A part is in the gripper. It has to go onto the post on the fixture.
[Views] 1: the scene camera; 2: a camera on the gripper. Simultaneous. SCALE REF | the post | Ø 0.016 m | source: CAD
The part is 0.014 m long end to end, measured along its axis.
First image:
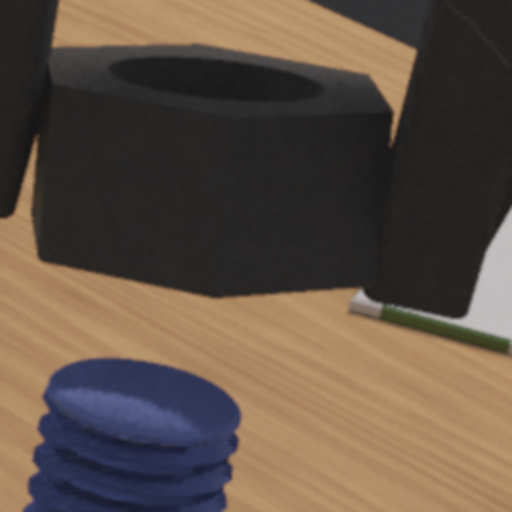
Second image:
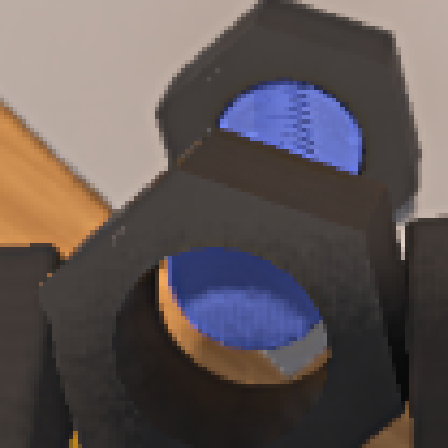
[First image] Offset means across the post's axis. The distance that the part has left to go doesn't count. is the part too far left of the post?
no
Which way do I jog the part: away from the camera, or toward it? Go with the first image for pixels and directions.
toward
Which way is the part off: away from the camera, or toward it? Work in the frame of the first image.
away
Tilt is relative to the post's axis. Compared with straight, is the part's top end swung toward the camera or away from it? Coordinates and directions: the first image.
The top end is swung away from the camera.
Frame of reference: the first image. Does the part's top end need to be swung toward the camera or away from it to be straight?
The top end needs to be swung toward the camera.
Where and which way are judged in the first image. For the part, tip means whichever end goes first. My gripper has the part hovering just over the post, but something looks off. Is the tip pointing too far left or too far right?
Too far right.
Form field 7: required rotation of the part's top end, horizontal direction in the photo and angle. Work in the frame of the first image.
Right, 5°
